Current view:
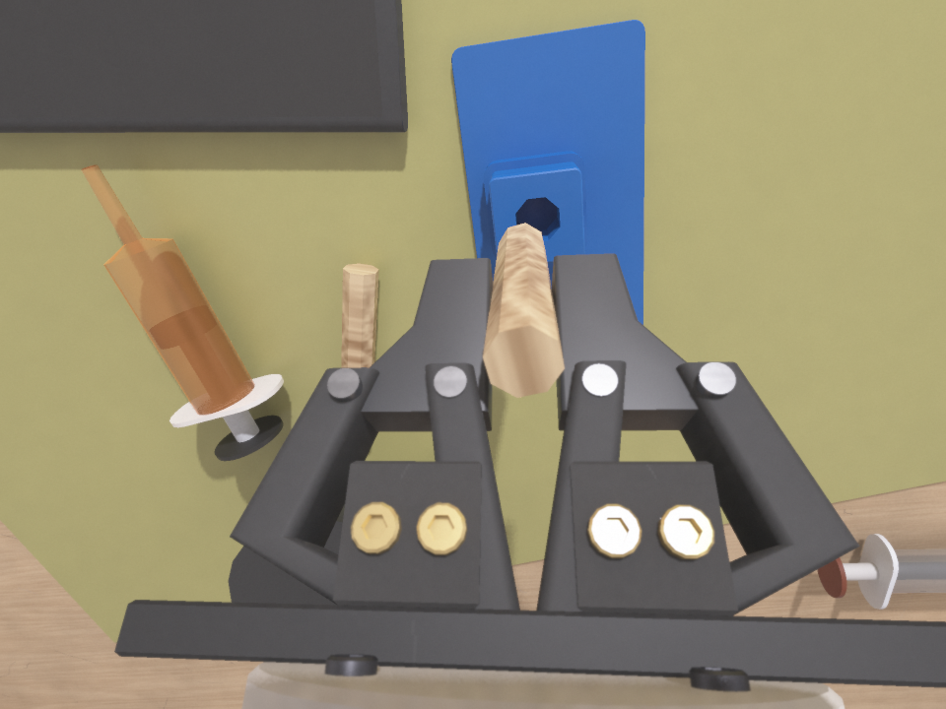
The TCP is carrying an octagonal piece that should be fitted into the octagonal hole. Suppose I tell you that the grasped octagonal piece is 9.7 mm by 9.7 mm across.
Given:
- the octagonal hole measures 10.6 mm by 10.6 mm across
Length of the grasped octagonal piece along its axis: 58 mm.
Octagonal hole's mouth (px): (537, 220)
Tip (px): (521, 246)
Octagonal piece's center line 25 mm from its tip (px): (522, 281)
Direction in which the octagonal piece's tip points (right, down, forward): [0.08, -0.44, 0.90]
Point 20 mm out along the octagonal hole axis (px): (540, 240)
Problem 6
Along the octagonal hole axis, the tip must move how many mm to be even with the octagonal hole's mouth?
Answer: Can't tell exactly when looking along the axis: roughly 2 to 17 mm. A side view would settle it.
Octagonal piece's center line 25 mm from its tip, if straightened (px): (522, 281)
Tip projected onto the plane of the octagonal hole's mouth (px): (521, 232)
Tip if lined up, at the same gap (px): (539, 233)
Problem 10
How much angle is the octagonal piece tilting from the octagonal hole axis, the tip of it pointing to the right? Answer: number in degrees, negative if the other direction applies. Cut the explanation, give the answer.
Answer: 0
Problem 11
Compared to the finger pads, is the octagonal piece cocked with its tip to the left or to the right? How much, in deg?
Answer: 0 deg
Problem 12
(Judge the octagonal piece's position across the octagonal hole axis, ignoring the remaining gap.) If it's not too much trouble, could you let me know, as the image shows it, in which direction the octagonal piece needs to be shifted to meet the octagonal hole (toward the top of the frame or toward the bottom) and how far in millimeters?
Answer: Toward the top of the frame, 3.0 mm
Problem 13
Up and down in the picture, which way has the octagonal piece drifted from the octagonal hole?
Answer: Down
